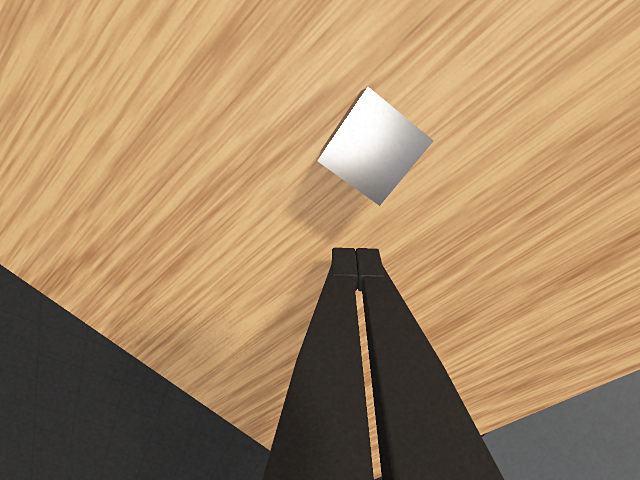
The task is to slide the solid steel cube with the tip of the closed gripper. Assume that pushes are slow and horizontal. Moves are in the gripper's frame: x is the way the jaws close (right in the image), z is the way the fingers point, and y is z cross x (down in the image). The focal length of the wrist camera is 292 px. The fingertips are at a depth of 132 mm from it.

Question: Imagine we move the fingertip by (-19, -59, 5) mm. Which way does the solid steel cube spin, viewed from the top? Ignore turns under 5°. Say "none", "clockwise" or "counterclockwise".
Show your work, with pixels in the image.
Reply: The push goes from (355, 255) to (310, 110).
In the image, it goes mostly up.
The center of mass is at (369, 146).
The push's line passes left of the center of mass.
Pushing up, left of the center of mass, turns it clockwise.
Answer: clockwise
